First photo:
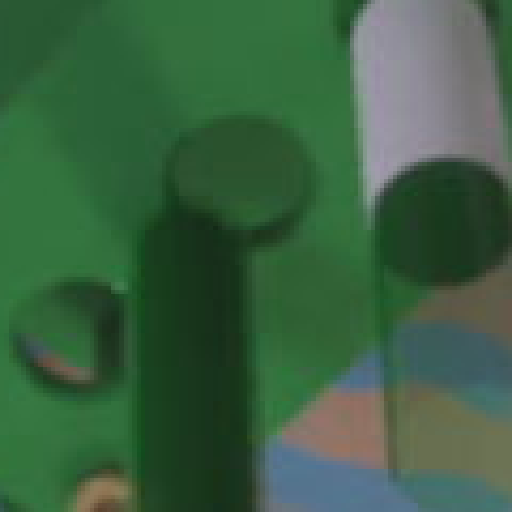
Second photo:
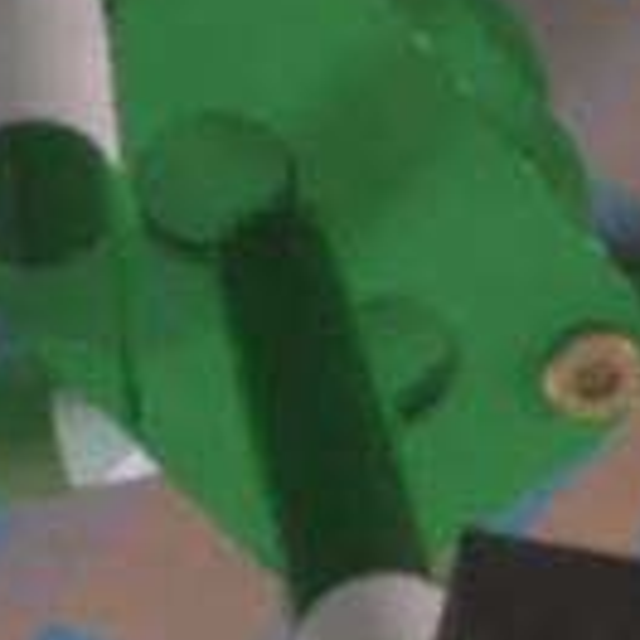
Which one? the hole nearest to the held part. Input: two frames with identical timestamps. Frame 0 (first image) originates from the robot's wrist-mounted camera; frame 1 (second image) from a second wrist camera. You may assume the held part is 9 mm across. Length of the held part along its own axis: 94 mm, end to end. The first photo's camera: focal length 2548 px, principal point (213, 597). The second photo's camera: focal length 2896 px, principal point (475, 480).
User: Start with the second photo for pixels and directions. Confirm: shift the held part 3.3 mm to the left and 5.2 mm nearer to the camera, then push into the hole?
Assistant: Yes. It's already straight, so go ahead.
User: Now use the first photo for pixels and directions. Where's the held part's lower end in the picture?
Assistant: (188, 244)
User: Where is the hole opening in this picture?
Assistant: (241, 183)
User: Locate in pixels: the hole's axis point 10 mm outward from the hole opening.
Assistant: (242, 257)
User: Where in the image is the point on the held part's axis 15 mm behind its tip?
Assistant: (192, 363)
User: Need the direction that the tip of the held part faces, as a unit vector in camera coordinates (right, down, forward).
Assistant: [-0.02, -0.65, 0.76]
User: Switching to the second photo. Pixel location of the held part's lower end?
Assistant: (274, 251)
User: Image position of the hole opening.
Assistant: (211, 188)
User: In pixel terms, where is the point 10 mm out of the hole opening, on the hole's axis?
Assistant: (223, 259)
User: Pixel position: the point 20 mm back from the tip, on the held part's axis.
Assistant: (313, 397)
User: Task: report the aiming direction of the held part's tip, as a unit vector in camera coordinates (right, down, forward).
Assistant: [-0.18, -0.51, 0.84]
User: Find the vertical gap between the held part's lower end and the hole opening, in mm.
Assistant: 0.3
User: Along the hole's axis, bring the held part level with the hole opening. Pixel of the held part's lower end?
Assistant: (273, 249)
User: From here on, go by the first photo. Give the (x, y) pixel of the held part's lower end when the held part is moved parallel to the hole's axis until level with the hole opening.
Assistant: (188, 241)
